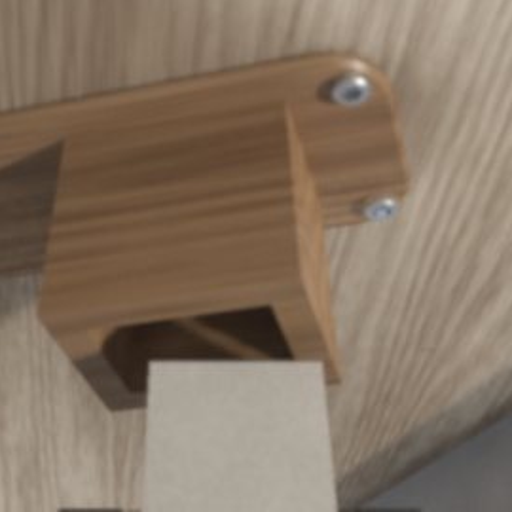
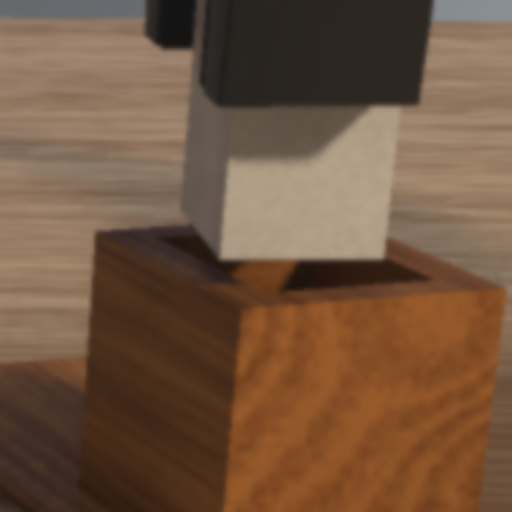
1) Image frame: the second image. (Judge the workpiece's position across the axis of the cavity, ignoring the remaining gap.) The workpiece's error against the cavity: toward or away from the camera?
Toward
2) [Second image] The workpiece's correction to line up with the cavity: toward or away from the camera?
Away
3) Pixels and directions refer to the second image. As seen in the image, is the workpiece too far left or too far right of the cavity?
Too far left
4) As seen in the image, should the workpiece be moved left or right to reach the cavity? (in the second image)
Right
